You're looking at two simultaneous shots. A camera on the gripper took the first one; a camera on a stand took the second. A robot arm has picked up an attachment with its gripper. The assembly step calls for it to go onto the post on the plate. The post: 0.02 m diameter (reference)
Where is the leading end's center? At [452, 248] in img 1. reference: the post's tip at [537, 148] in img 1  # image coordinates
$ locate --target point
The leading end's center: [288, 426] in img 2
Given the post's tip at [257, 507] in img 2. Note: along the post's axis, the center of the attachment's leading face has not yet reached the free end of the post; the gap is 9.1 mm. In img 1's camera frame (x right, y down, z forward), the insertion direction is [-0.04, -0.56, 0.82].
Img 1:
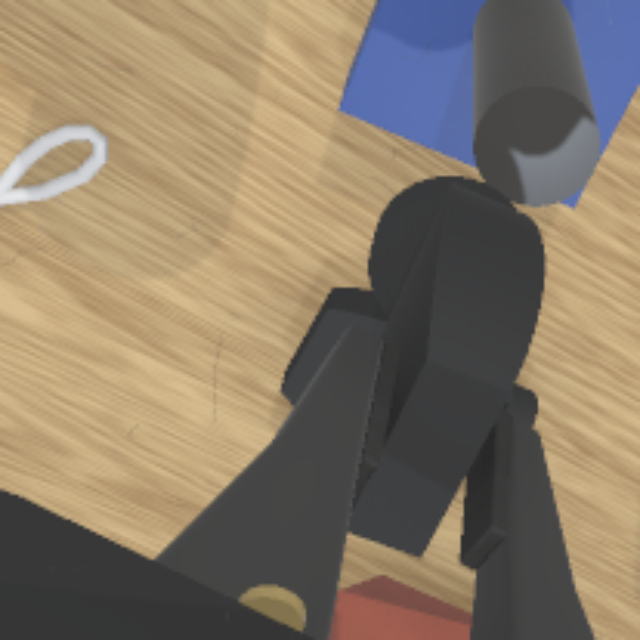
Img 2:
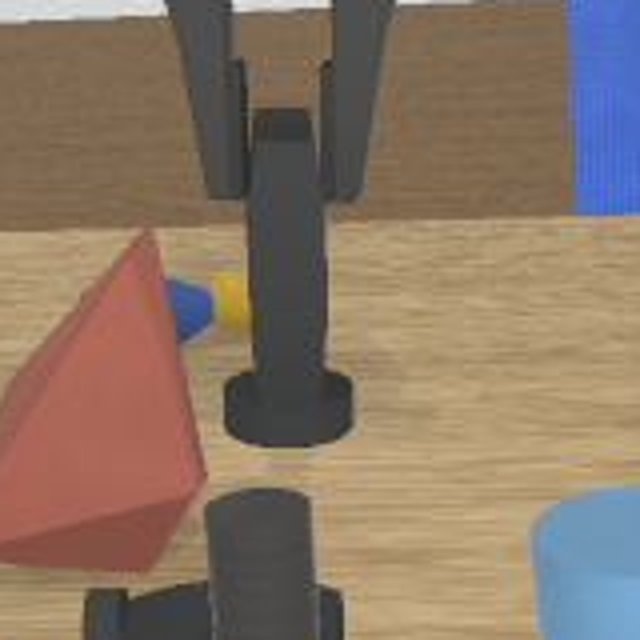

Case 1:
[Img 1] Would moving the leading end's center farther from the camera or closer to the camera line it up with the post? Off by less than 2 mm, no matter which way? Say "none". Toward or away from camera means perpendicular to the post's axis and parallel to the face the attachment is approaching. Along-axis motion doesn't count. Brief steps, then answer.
Img 1: leading end at [452, 248], post at [537, 148]
Img 2: leading end at [288, 426], post at [257, 507]
Let g be the gap along the axis, d the offset away from img 1's camera, and s the offset to the right in img 1
s ≈ -13.9 mm
In img 1 it looks 13.7 mm out along the axis: 0.38 g + 0.92 d + 0.09 s = 13.7
In img 2 it looks 14.7 mm out along the axis: 0.93 g + 0.33 d - 0.15 s = 14.7
Solving: g = 9.1 mm, d = 12.5 mm
Answer: Closer
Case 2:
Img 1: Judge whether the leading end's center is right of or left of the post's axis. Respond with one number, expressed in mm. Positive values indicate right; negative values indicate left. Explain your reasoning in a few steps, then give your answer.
Leading end at [452, 248], post at [537, 148]
Gap along the axis ≈ 9.1 mm
Pushed straight on, it lands at [453, 223]
Its miss has a component of 86.9 px left
Scale that way ≈ 6.25 px/mm
Offset = 86.9 / 6.25 = 13.9 mm
Answer: -13.9
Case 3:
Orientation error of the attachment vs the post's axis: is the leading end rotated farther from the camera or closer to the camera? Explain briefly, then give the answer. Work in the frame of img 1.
If it were straight, the attachment would be seen about 27° from end-on
It's seen about 26° from end-on
Its tail end leans 27 - 26 = 1° closer to the camera, so its leading end points farther from the camera
Answer: Farther
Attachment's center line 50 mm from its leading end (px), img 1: [428, 428]
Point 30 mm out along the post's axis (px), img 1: [547, 232]
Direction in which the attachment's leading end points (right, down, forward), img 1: [0.00, -0.54, 0.84]
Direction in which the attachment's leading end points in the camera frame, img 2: [0.03, 0.90, 0.43]
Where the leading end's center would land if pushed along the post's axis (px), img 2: [292, 471]
